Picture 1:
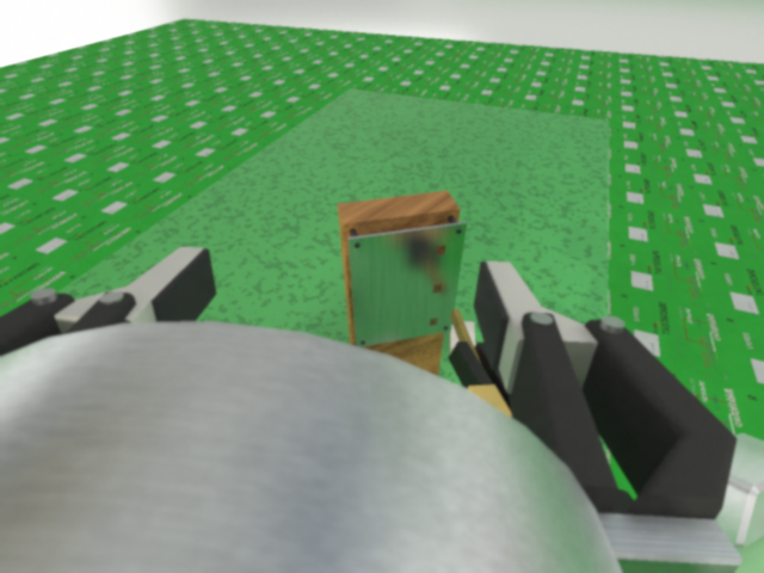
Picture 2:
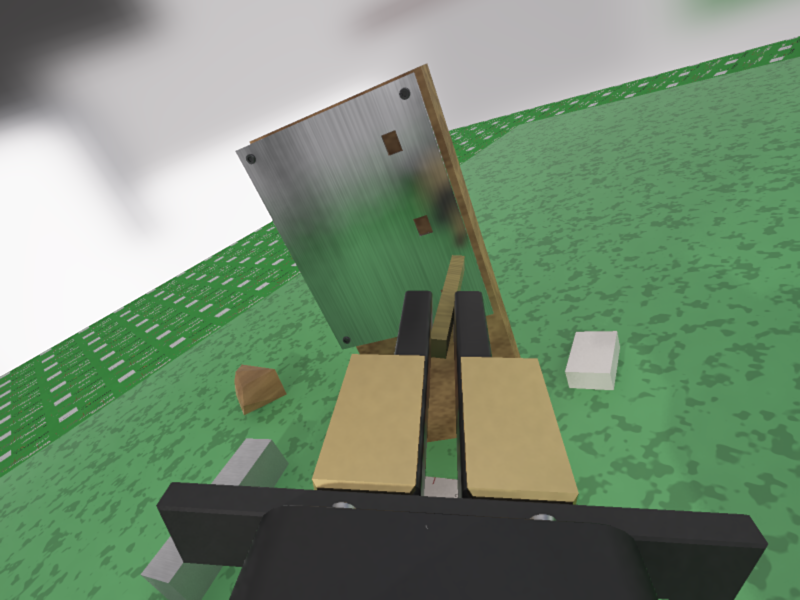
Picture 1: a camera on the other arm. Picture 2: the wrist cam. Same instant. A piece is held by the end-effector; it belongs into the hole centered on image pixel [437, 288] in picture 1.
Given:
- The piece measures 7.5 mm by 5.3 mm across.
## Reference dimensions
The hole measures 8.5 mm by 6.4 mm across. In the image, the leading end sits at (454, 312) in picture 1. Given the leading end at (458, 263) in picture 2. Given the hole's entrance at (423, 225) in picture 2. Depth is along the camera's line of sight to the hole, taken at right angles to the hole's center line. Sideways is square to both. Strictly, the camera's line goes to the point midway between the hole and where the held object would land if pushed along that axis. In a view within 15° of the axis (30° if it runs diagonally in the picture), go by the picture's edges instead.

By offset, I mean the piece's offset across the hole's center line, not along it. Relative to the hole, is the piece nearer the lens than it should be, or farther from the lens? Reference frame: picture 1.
Farther
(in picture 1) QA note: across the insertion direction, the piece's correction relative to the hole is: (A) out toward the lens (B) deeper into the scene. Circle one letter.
A
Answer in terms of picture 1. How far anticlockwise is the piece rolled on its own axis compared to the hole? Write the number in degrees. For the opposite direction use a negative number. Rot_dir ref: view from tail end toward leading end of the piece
-19
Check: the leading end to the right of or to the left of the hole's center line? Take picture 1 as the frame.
right
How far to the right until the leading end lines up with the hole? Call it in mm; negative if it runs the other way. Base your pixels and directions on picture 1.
-4.0
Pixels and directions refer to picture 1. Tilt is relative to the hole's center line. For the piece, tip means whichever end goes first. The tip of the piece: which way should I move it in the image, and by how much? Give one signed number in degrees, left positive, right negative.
4°
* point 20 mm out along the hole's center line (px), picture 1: (445, 306)
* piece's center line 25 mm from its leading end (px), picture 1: (463, 336)
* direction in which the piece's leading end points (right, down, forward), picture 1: [-0.15, -0.66, 0.74]
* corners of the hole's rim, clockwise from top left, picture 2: (413, 219), (426, 214), (433, 232), (419, 236)
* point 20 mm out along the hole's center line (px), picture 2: (417, 243)
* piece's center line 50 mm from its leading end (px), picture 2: (441, 332)
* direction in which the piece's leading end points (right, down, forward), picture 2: [0.22, -0.53, 0.82]
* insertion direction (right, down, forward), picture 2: [0.15, -0.51, 0.85]
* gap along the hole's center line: 12.7 mm
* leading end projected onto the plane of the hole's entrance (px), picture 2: (459, 251)
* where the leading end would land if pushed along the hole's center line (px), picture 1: (448, 301)
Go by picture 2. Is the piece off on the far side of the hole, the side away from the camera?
Yes
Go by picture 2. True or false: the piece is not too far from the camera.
False
